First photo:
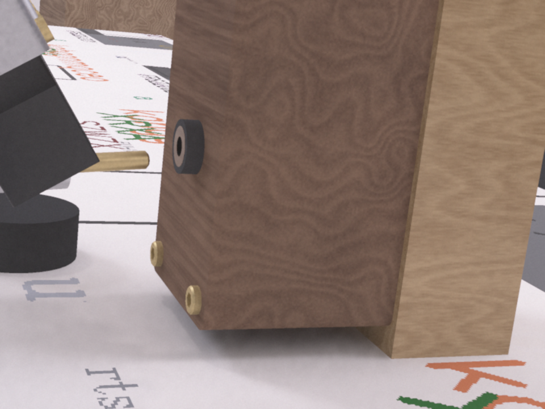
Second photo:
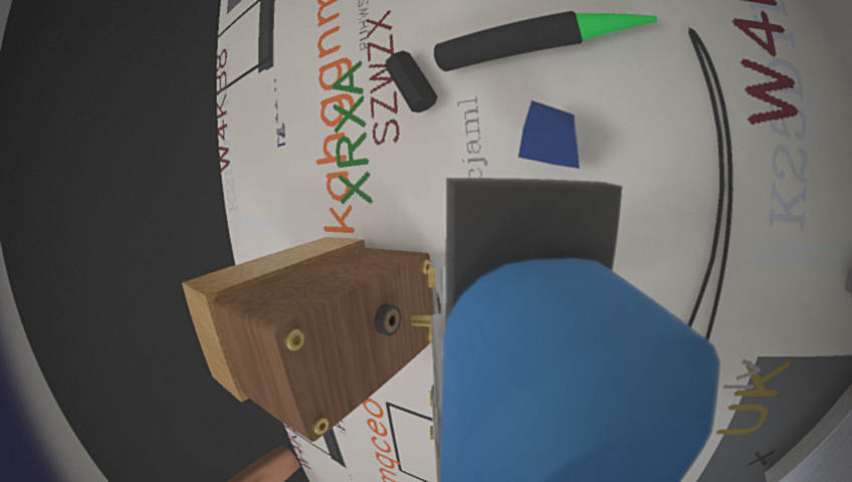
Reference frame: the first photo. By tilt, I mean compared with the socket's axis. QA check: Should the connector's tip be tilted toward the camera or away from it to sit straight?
The tip should be tilted 6° toward the camera.

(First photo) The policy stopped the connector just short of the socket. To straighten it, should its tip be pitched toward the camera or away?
Its tip should be pitched toward the camera.

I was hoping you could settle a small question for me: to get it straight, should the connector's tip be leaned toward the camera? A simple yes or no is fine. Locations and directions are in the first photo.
Yes

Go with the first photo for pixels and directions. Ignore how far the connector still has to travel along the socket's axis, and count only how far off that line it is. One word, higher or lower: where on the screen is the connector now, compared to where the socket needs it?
lower

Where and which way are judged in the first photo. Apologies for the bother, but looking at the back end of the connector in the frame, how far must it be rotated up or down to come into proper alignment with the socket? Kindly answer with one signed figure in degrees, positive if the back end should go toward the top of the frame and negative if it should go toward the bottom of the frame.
+5°
